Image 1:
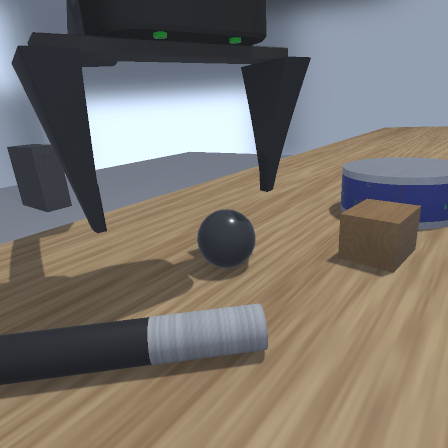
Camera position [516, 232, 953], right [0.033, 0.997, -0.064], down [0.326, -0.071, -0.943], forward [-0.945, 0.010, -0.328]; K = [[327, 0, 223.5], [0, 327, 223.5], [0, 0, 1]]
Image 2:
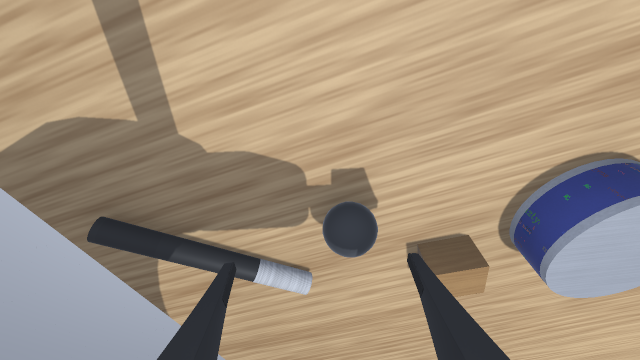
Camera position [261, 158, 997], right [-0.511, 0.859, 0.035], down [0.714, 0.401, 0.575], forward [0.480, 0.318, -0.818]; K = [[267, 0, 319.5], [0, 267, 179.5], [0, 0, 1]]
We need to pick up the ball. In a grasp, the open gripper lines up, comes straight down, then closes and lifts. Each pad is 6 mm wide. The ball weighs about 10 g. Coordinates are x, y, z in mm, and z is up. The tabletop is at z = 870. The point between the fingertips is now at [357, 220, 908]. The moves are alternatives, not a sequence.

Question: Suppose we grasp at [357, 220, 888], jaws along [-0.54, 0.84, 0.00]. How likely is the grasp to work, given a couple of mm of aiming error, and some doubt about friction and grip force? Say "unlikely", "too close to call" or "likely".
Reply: likely

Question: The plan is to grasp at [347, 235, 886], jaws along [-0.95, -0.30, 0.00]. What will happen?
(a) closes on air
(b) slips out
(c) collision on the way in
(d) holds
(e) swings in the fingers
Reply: d

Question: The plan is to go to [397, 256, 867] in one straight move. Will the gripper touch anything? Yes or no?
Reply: Yes
